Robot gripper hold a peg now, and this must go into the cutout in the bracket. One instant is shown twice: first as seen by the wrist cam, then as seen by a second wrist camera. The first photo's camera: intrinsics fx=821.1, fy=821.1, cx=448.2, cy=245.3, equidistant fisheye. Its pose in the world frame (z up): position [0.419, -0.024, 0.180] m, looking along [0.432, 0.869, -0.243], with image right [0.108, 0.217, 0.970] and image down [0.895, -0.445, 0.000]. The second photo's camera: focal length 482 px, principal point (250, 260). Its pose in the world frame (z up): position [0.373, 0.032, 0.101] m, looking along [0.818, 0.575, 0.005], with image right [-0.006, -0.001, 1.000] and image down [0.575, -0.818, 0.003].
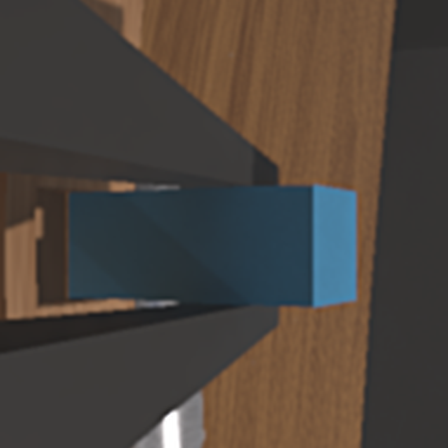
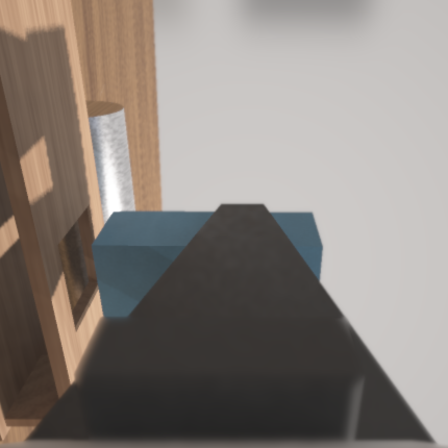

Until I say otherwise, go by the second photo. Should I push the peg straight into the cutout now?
Yes. It's lined up and straight, so push it straight in.
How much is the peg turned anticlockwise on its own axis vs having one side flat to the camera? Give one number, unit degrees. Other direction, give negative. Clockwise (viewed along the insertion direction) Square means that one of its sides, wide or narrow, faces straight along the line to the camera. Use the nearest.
29
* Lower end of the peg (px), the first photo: (99, 245)
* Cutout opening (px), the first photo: (73, 246)
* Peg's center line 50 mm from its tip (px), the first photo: (298, 245)
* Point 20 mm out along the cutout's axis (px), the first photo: (143, 247)
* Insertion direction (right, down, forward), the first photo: [-0.97, 0.00, 0.24]
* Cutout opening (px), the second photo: (82, 266)
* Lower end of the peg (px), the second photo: (108, 263)
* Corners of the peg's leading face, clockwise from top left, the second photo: (113, 210), (122, 277), (103, 318), (91, 245)
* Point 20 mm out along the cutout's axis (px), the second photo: (154, 266)
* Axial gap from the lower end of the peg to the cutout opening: 7.0 mm
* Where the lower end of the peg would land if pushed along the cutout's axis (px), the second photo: (83, 263)
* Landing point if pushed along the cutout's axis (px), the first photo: (76, 245)
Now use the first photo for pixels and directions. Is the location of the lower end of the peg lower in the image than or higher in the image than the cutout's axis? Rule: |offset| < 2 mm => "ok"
ok
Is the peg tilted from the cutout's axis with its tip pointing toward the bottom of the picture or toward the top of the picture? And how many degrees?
0°
